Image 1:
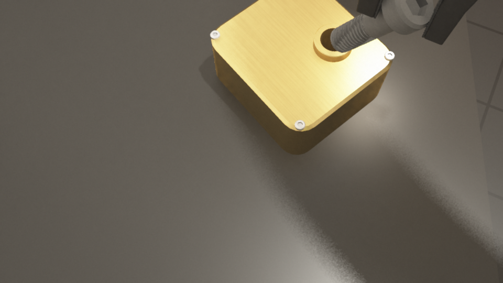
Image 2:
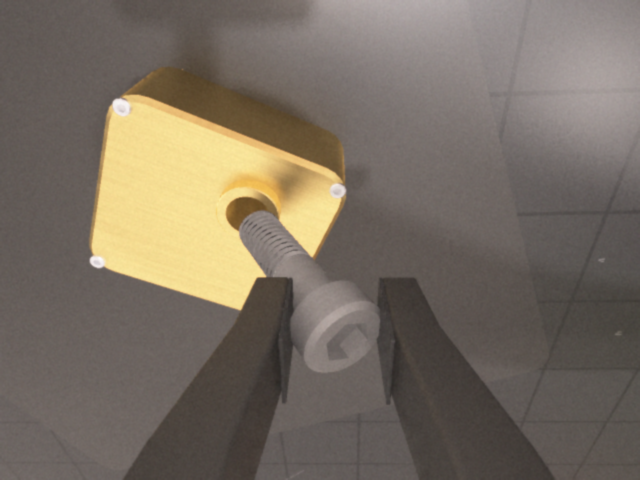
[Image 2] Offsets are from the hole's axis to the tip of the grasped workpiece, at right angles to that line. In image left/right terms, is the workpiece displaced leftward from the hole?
No

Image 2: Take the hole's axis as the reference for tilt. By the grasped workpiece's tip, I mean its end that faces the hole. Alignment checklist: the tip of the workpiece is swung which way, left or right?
left

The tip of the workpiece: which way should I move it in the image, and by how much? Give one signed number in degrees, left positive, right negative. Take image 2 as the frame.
-29°
